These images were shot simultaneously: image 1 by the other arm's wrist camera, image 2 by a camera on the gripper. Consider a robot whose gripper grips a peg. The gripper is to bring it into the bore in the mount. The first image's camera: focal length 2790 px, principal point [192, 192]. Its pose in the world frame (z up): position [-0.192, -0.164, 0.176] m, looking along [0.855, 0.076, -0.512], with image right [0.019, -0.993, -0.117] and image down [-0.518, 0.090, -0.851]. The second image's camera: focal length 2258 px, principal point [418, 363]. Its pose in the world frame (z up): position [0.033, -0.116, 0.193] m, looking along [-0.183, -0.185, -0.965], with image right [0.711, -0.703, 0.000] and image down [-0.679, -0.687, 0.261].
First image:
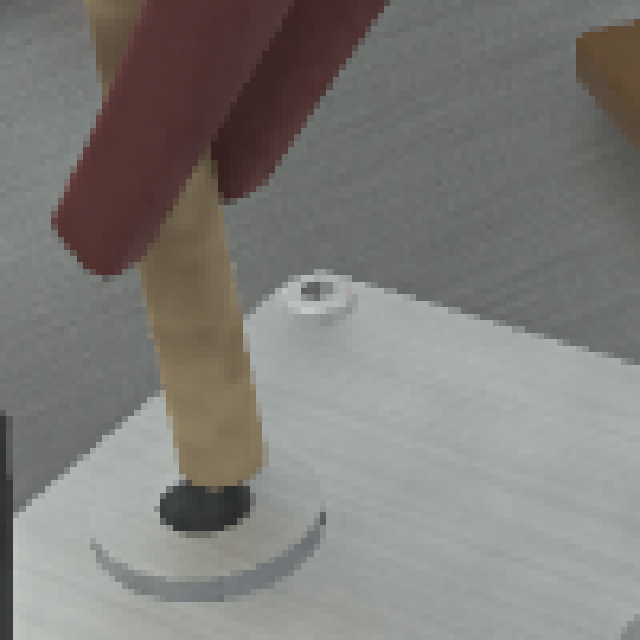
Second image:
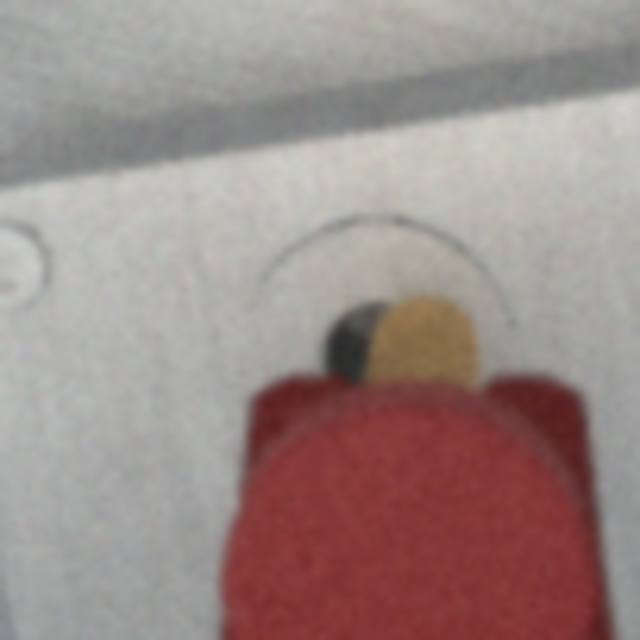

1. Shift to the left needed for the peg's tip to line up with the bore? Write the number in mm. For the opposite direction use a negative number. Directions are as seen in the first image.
2.0
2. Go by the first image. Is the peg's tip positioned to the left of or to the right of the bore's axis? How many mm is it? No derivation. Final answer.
2.0 mm right
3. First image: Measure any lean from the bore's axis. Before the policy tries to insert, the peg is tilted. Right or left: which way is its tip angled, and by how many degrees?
Right, 3 degrees
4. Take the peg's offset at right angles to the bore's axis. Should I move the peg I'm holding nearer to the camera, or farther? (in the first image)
I should move it nearer.
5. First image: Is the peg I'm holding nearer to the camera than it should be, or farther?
It's farther than it should be.
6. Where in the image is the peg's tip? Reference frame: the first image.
[222, 461]
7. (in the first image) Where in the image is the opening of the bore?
[205, 504]
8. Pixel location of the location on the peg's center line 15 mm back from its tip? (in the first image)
[195, 318]
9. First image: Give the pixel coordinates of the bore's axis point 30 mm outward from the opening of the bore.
[163, 210]
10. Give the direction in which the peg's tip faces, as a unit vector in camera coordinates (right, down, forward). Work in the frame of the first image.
[0.16, 0.86, 0.49]
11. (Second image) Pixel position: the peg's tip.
[425, 347]
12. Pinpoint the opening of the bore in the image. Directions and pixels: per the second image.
[377, 355]
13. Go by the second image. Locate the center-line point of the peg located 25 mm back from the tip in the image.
[419, 430]
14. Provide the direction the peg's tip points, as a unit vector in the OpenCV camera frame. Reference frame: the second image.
[0.02, -0.22, 0.98]
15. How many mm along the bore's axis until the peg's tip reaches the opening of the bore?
2.0 mm
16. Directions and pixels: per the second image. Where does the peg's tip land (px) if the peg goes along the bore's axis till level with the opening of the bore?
[425, 341]
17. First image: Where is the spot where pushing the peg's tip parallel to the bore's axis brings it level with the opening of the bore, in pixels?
[225, 479]
